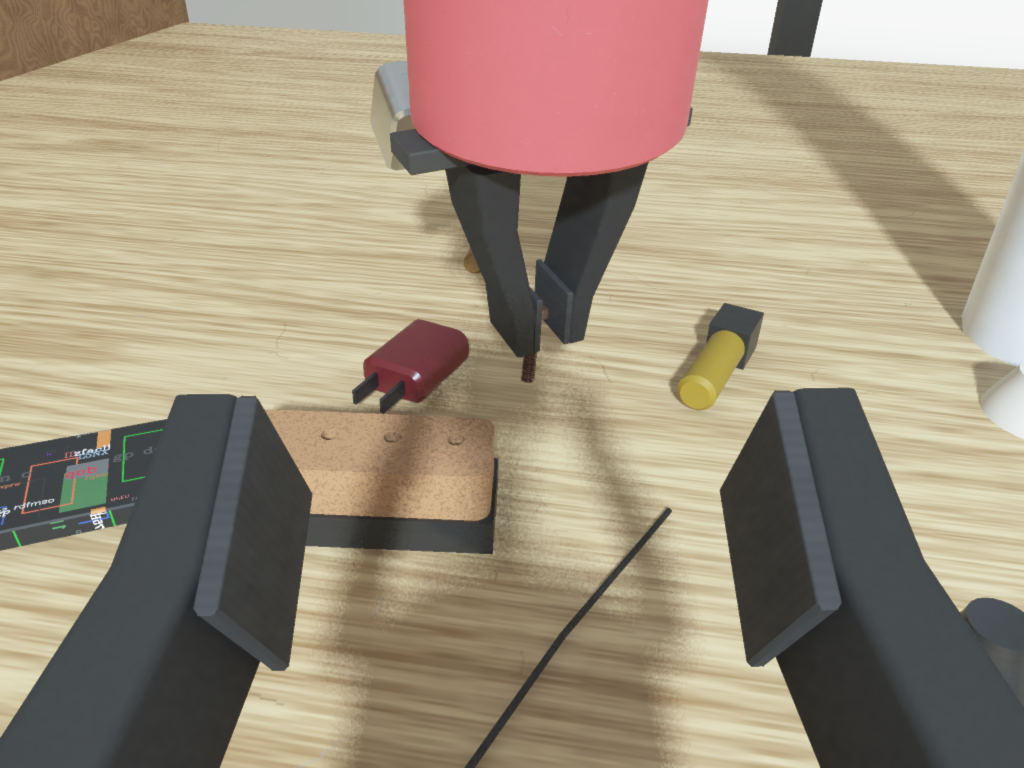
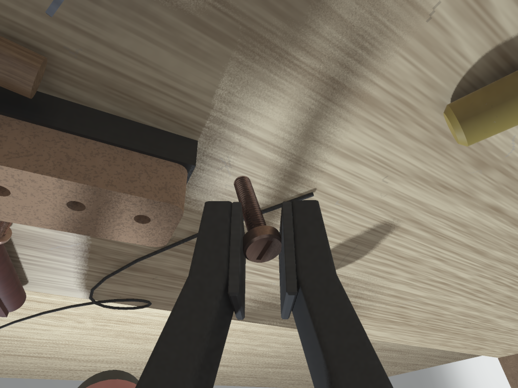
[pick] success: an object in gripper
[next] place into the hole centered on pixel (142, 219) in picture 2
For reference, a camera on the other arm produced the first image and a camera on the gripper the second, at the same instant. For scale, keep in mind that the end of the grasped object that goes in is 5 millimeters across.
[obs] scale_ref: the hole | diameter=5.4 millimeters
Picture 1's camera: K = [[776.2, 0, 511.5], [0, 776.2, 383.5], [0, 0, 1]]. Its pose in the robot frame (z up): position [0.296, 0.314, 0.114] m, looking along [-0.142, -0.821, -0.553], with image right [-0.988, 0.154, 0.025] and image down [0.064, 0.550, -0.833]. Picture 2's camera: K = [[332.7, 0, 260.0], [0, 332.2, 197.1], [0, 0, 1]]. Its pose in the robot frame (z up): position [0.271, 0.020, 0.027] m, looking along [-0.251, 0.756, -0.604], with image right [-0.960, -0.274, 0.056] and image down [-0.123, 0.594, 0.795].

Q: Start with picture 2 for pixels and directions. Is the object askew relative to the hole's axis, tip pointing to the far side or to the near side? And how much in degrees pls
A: 14 degrees to the far side

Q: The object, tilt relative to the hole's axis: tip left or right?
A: left

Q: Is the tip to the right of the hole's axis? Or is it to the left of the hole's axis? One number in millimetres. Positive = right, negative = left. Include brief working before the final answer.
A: Tip at [242, 182], hole at [142, 219]
Gap along the axis ≈ 1.8 mm
Pushed straight in, it lands at [241, 177]
Its miss has a component of 94.8 px right
Scale that way ≈ 3.26 px/mm
Offset = 94.8 / 3.26 = 29.1 mm
Answer: 29.1

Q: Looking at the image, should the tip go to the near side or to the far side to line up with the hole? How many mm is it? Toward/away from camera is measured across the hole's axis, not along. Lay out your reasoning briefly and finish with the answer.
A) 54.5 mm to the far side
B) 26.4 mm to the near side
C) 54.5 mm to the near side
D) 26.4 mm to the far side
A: Picture 2: tip at [242, 182], hole at [142, 219]
Picture 1: tip at [527, 380], hole at [455, 439]
Let g be the gap along the axis, d the offset away from picture 2's camera, and s the offset to the right in picture 2
s ≈ 29.1 mm
In picture 2 it looks -14.8 mm out along the axis: 0.84 g + 0.53 d - 0.08 s = -14.8
In picture 1 it looks 19.9 mm out along the axis: 0.79 g - 0.61 d + 0.08 s = 19.9
Solving: g = 1.8 mm, d = -26.4 mm
Answer: D

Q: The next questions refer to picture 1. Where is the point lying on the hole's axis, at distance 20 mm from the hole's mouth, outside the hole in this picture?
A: [454, 387]

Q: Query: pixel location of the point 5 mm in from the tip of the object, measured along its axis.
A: [528, 367]

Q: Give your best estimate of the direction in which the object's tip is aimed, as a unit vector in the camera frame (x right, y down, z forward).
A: [-0.10, 0.95, 0.31]

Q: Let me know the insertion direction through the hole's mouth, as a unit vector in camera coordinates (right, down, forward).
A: [-0.03, 0.83, 0.55]

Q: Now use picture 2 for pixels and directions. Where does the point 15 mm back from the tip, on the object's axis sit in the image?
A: [253, 217]

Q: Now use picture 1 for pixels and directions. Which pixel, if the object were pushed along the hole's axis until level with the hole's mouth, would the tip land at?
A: [527, 385]
